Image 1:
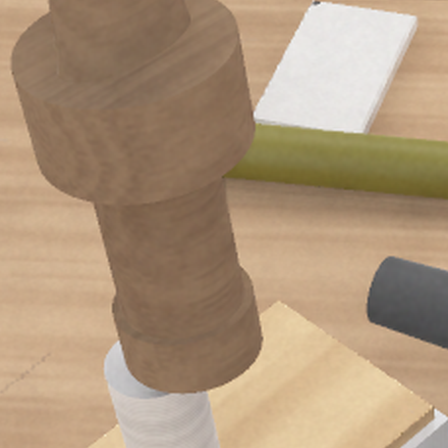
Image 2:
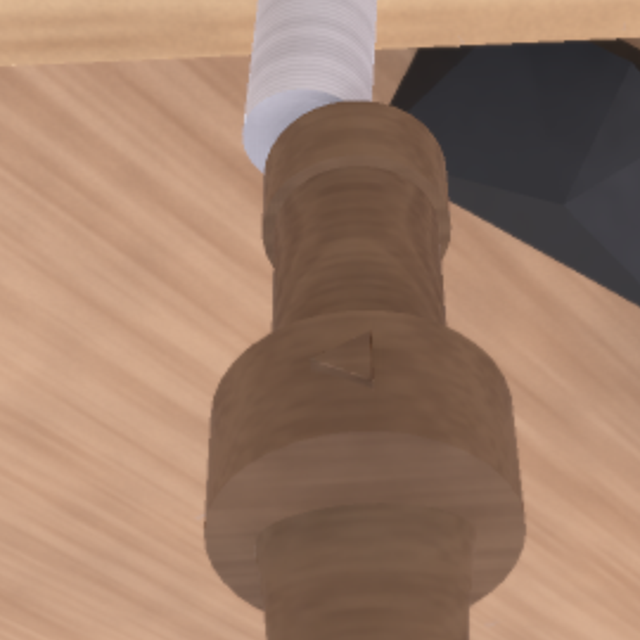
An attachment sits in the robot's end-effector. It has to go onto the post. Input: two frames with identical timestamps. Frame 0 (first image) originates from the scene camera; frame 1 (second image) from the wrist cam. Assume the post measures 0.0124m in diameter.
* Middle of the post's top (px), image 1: [151, 362]
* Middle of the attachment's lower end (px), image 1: [194, 348]
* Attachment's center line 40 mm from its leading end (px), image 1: [134, 86]
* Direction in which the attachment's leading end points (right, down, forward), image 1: [0.07, 0.72, 0.70]
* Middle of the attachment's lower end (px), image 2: [354, 177]
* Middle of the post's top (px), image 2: [305, 140]
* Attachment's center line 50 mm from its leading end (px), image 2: [365, 585]
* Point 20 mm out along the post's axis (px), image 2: [292, 298]
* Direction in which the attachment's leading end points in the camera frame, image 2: [0.00, -0.81, 0.58]
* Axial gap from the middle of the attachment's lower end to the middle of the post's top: 1 mm
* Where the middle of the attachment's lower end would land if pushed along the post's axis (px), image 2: [355, 166]
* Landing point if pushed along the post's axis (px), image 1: [196, 355]
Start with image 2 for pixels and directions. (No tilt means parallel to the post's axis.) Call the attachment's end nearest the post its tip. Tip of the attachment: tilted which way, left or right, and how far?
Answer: 3° to the left
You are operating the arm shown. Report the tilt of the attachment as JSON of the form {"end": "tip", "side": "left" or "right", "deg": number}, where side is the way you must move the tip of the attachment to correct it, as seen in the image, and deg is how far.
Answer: {"end": "tip", "side": "right", "deg": 3}
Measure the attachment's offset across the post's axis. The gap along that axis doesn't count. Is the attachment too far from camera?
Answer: Yes
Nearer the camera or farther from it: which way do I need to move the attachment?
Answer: Nearer the camera.
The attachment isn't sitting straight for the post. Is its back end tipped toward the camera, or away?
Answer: Toward
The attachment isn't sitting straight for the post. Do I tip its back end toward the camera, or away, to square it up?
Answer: Away
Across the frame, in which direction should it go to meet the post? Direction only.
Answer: left
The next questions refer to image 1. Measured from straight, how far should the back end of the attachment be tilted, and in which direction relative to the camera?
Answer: 7°, toward the camera
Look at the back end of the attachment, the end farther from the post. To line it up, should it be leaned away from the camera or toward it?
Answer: Toward it
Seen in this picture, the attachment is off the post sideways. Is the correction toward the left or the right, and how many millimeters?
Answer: Toward the left, 6 mm
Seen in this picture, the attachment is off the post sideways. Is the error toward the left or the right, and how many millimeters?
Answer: Toward the right, 6 mm
